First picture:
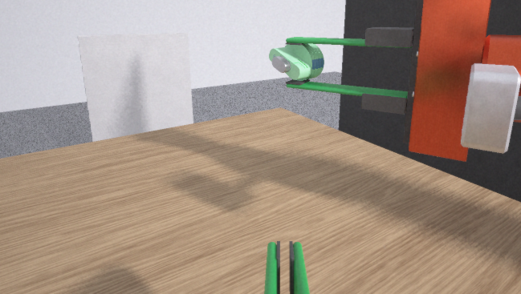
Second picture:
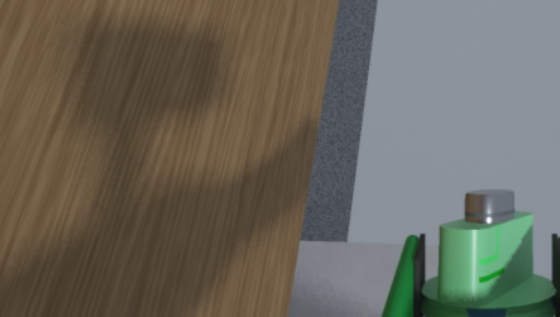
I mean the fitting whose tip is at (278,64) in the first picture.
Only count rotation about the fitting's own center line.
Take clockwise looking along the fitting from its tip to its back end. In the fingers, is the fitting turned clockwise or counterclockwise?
Clockwise
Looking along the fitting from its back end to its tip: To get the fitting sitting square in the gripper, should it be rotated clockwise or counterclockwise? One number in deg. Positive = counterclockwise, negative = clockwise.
-26.2
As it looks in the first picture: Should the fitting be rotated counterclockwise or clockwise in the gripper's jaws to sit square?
Counterclockwise
